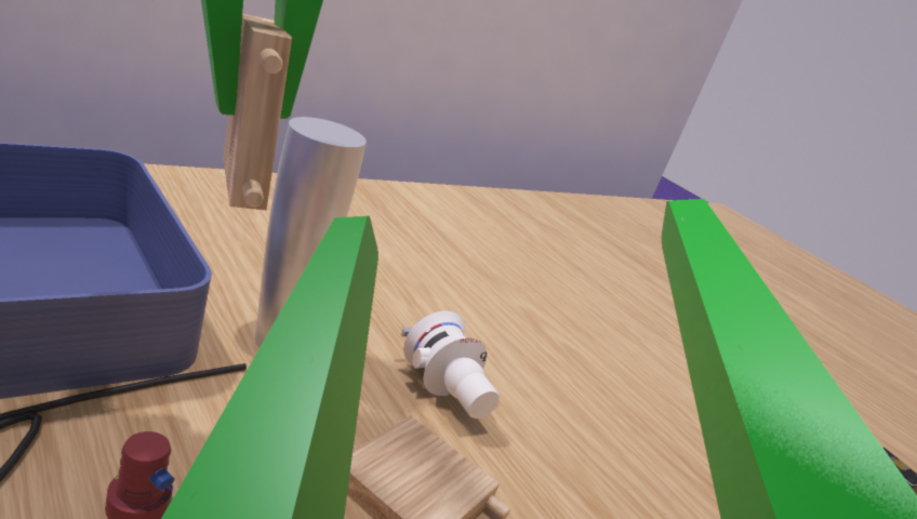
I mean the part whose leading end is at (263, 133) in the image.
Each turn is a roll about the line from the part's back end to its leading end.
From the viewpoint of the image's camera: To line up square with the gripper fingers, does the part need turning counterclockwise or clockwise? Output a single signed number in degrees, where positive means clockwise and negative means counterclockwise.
-4
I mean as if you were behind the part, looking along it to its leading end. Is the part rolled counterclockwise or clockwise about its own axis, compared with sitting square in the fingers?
Counterclockwise
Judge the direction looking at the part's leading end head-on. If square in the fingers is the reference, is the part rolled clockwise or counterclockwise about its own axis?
Clockwise
